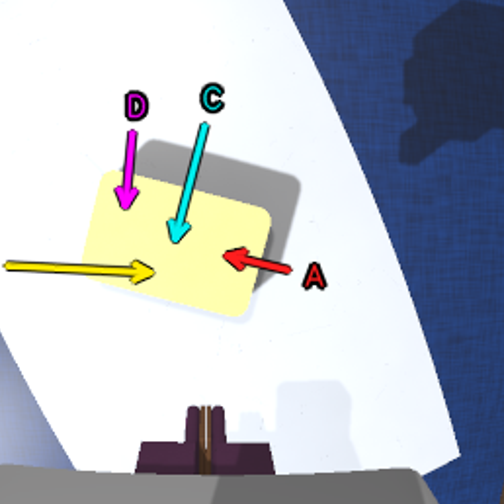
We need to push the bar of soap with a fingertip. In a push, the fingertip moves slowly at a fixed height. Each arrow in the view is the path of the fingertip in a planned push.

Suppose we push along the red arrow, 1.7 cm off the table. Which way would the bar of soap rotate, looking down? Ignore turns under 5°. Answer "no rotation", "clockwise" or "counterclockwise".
no rotation
